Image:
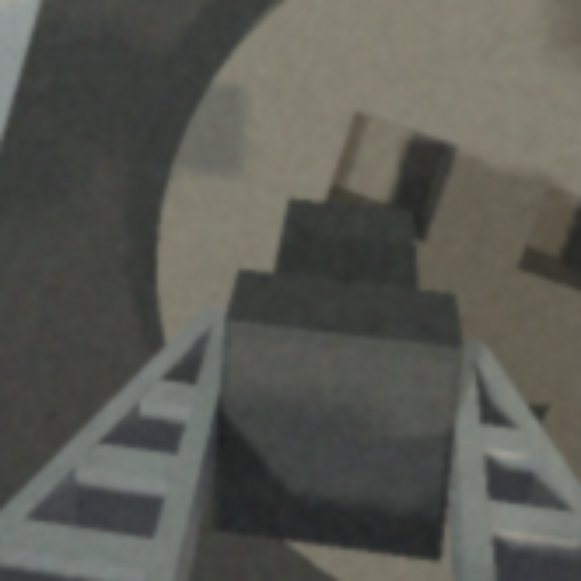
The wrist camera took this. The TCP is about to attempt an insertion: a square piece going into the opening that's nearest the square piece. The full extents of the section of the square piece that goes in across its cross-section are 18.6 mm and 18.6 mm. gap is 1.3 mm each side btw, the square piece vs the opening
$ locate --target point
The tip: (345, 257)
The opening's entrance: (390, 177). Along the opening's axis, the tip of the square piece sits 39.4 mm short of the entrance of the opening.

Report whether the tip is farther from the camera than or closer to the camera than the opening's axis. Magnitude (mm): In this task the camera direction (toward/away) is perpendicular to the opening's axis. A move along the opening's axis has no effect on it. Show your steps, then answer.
Tip at (345, 257), opening at (390, 177)
Gap along the axis ≈ 39.4 mm
Pushed straight in, it lands at (355, 148)
Its miss has a component of 26.7 px closer to the camera
Scale that way ≈ 4.81 px/mm
Offset = 26.7 / 4.81 = 5.6 mm
Answer: 5.6 mm closer
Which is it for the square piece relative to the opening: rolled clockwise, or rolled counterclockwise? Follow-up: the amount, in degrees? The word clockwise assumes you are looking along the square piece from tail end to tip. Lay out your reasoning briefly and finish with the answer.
Across its tip, its midline runs from (292, 251) to (399, 263)
Matched to the opening, that would run from (294, 240) to (396, 275)
So it's rolled about 13° counterclockwise
Answer: 13 degrees counterclockwise
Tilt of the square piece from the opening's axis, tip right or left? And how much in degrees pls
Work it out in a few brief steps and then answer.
Tip at (345, 257)
30 mm back along its center line: (335, 412)
If it were straight, that would be at (332, 402)
The difference has a component of 3.7 px right
At about 8.7 px/mm, that's 3.7 / 8.7 = 0.4 mm
Its tail end leans asin(0.4 / 30) = 1° that way, so its tip points left
Answer: 1 degree left
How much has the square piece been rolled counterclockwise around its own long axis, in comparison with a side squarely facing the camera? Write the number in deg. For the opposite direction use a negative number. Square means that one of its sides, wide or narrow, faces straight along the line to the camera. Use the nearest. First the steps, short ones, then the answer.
Across its tip, its midline runs from (292, 251) to (399, 263)
Square to the camera, that would run from (292, 252) to (399, 263)
So it's rolled about 1° clockwise
Answer: -1
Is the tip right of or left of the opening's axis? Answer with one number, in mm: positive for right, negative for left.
-7.1
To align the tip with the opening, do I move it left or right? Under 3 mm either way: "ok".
Right
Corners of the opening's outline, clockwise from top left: (355, 111), (457, 146), (423, 242), (323, 207)
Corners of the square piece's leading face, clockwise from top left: (296, 201), (404, 213), (394, 313), (288, 300)
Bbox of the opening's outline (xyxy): [323, 111, 457, 242]
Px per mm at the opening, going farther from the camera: 4.8
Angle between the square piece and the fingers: 11 degrees
